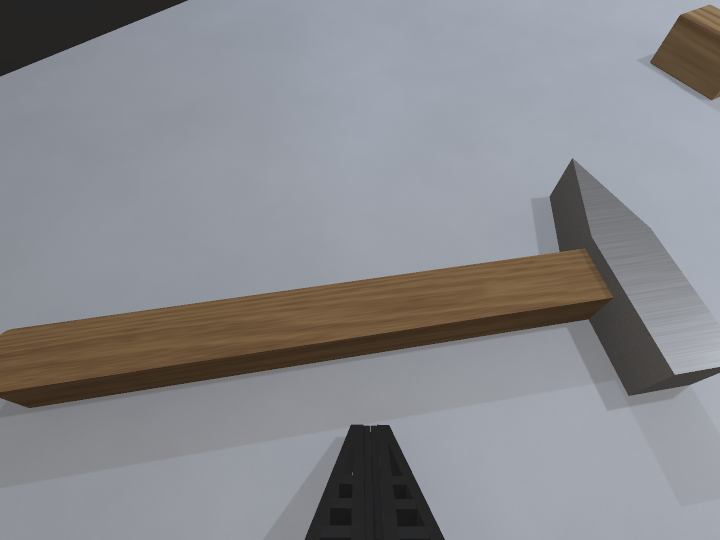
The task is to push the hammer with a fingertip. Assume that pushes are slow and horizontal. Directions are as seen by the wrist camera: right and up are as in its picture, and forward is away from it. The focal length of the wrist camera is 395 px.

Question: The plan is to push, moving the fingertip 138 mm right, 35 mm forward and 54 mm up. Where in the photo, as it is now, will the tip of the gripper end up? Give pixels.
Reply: (689, 274)

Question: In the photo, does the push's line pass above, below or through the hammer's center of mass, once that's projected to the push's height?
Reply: Below it

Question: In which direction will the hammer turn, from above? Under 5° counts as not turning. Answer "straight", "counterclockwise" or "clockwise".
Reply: counterclockwise

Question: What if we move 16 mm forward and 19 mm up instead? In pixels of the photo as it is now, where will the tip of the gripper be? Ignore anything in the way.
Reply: (368, 366)
